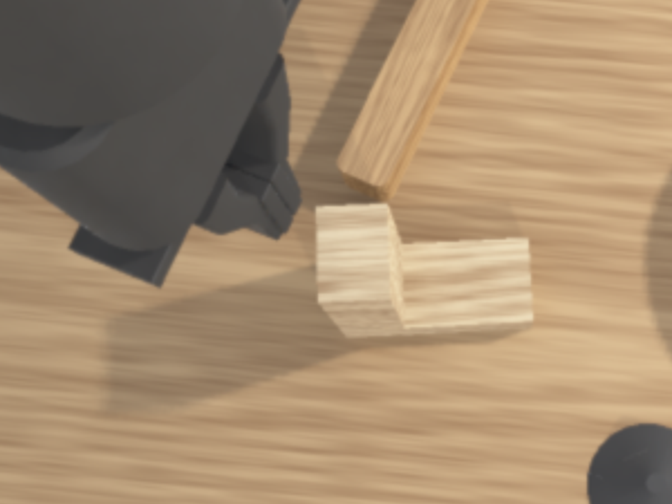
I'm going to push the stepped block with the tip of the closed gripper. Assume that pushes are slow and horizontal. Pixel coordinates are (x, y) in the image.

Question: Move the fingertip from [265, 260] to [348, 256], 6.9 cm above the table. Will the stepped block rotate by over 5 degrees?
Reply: No
